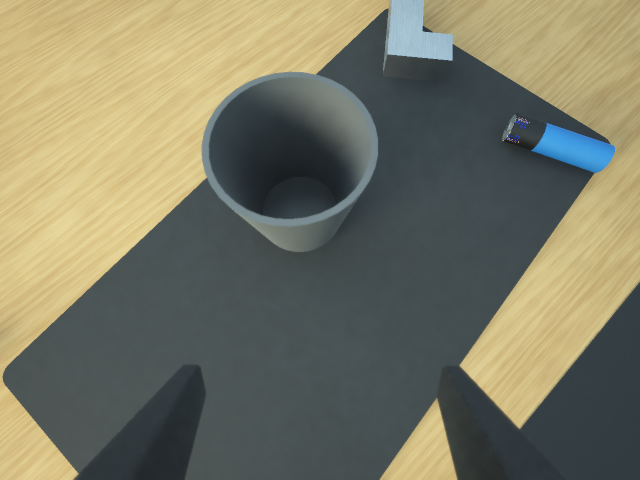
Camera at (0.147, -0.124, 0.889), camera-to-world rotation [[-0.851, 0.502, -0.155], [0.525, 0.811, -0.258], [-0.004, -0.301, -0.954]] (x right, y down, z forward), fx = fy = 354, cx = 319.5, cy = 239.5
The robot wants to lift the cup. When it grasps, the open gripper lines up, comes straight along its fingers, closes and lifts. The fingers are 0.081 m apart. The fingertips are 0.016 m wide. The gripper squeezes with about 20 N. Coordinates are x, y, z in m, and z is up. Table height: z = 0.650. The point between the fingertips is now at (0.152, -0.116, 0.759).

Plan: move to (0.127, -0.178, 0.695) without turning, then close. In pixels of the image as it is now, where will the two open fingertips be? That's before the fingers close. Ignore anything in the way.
(230, 247) and (372, 248)

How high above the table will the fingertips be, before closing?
0.045 m

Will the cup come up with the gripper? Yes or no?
No

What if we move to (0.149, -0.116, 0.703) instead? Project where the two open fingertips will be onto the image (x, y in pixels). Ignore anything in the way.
(244, 367) and (408, 368)

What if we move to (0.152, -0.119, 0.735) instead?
(219, 369) and (416, 370)

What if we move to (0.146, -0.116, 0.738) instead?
(232, 369) and (435, 370)

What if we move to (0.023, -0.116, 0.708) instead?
(449, 237) and (601, 238)
